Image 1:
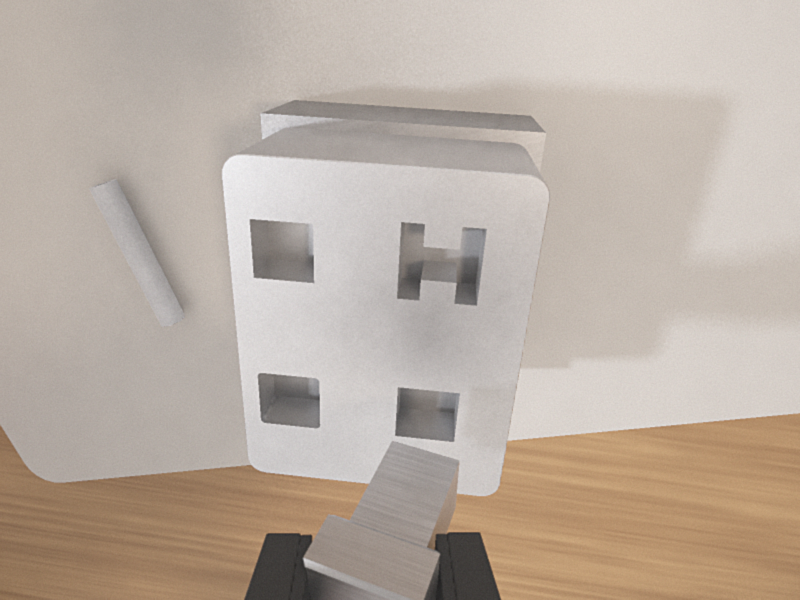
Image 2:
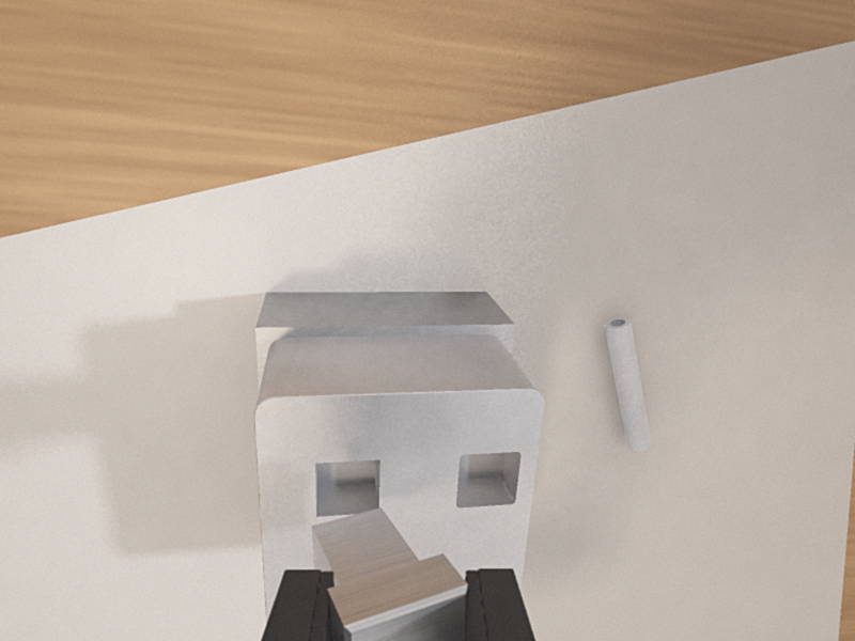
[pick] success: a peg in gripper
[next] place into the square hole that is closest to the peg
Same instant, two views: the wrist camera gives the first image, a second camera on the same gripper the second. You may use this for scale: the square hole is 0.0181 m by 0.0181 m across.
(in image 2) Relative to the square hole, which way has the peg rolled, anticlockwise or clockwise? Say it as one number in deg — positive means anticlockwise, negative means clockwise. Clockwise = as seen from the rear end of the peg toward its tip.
+1

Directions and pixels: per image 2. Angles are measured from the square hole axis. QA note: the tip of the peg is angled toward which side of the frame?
Left

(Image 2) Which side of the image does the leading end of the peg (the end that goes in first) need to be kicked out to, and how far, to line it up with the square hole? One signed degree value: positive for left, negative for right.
-16°

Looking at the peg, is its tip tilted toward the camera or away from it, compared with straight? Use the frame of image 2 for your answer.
away
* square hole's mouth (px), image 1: (426, 415)
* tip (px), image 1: (425, 472)
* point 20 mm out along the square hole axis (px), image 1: (422, 462)
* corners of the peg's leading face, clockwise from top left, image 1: (394, 441), (457, 459), (454, 503), (395, 484)
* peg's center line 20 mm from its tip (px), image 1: (396, 538)
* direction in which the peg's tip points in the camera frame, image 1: [0.36, -0.50, 0.79]
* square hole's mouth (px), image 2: (348, 488)
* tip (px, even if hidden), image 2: (348, 547)
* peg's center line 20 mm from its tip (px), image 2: (376, 598)
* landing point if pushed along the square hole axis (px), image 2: (345, 488)
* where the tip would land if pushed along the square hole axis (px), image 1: (429, 415)
